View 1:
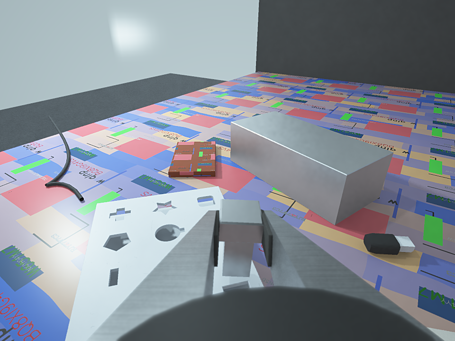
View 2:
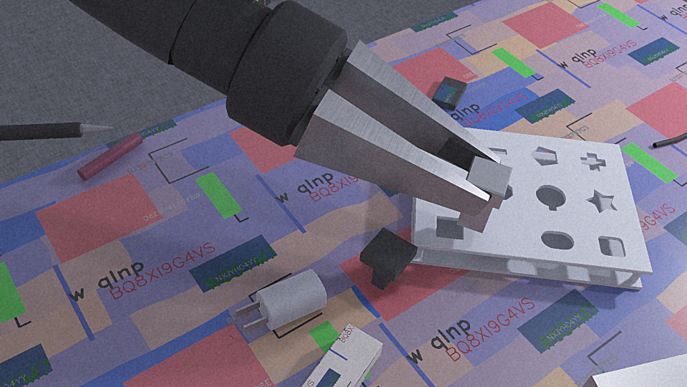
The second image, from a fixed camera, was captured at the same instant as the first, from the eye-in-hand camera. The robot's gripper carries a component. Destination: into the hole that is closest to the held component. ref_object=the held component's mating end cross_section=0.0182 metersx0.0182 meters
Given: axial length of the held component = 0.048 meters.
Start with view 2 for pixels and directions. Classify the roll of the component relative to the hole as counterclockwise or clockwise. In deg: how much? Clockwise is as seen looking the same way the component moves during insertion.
Clockwise, 15 deg
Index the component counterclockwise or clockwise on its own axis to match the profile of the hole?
Counterclockwise
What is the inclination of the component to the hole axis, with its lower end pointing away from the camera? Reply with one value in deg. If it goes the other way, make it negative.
3
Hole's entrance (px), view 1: (239,295)
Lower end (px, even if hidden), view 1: (235,267)
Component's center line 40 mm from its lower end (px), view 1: (239,221)
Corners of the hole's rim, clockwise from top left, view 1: (222,286), (247,280), (257,303), (229,310)
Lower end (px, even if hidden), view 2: (472,219)
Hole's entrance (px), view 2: (449,227)
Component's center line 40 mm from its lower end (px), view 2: (486,182)
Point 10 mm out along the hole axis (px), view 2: (452,218)
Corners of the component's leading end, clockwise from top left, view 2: (463,207), (486,214), (480,232), (458,224)
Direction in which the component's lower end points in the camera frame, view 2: [-0.06, 0.62, 0.78]
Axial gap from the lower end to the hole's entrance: 12.0 mm
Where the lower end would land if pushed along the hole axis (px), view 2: (468,230)
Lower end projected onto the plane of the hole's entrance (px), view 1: (235,279)
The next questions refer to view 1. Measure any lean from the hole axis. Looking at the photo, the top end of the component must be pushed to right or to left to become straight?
left
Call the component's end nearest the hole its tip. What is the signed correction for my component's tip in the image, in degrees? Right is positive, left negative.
3°
